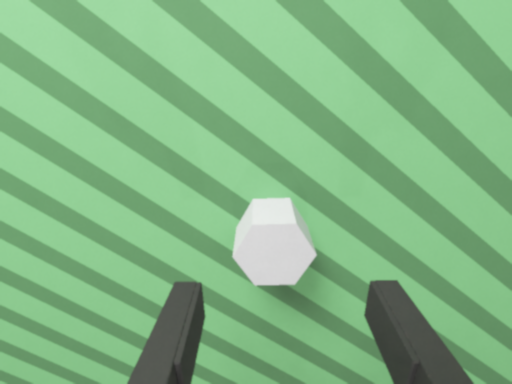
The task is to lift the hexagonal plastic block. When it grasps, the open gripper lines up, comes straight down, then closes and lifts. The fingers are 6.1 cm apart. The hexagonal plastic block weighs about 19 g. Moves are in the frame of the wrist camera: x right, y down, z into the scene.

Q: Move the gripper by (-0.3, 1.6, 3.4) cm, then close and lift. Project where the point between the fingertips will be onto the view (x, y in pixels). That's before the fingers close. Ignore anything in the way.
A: (271, 306)

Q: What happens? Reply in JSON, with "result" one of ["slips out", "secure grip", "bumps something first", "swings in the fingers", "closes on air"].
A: {"result": "closes on air"}
